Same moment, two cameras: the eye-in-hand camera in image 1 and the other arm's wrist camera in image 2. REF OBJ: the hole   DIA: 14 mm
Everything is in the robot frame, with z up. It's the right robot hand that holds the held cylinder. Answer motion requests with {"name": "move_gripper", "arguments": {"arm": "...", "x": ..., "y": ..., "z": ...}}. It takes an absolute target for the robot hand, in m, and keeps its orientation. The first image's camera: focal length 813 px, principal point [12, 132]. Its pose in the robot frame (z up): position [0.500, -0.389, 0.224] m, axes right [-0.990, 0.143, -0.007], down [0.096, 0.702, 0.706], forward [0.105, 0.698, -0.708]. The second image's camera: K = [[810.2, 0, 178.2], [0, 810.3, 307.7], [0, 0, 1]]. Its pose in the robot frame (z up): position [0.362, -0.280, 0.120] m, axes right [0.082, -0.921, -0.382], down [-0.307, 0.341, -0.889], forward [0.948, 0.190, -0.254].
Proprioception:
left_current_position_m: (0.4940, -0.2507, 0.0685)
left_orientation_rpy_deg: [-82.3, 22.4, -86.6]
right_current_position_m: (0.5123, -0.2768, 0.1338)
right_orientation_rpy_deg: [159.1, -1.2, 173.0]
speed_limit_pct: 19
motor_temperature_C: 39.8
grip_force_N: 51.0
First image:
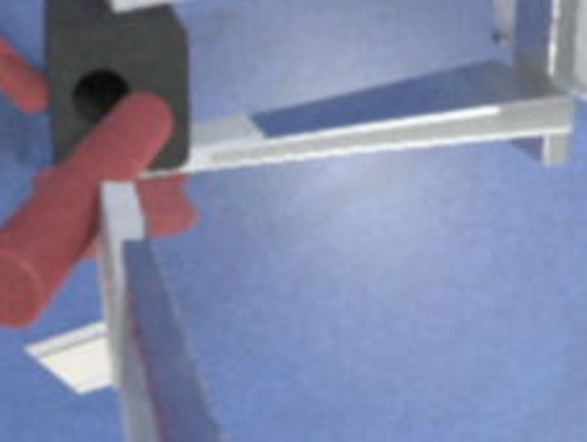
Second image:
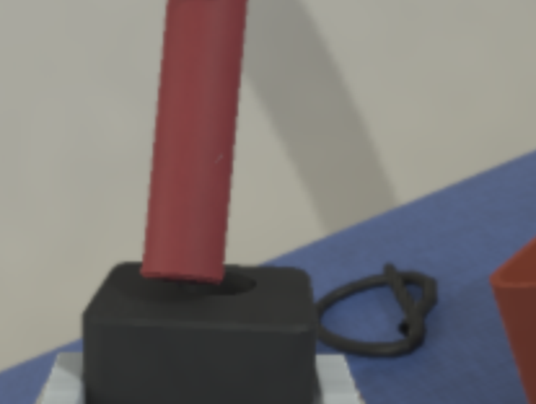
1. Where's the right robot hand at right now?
(0.5123, -0.2768, 0.1338)
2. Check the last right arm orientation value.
[159.1, -1.2, 173.0]
